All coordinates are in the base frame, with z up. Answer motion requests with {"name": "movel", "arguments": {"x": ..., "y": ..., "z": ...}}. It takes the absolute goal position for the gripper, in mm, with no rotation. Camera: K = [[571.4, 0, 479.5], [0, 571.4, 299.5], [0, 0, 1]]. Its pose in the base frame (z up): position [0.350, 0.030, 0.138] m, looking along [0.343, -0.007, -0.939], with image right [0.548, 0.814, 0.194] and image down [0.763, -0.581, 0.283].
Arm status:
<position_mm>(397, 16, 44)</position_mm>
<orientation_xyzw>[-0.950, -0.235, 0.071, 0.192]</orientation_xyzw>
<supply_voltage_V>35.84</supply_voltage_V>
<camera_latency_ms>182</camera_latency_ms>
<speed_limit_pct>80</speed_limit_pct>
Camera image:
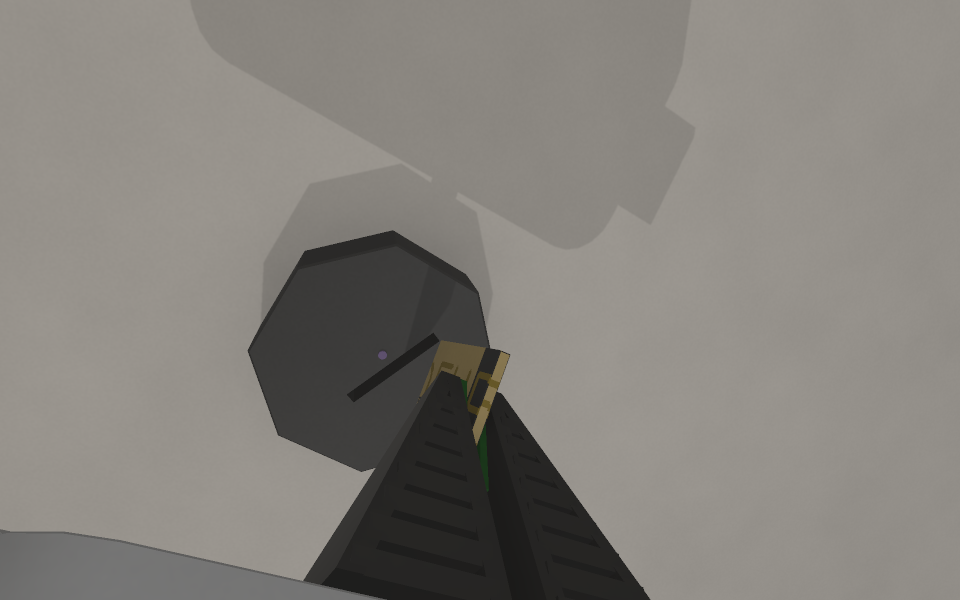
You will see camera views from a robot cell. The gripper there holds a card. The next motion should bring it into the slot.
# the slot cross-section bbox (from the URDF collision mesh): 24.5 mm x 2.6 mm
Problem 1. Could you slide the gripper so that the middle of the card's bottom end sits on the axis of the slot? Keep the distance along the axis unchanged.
{"name": "movel", "arguments": {"x": 392, "y": 12, "z": 44}}
